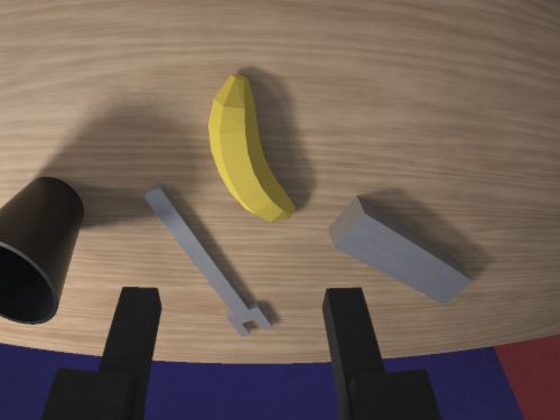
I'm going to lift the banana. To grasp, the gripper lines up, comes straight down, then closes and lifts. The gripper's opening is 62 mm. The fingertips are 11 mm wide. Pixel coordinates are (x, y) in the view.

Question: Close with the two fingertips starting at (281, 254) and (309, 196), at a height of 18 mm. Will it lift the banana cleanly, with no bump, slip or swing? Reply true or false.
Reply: false
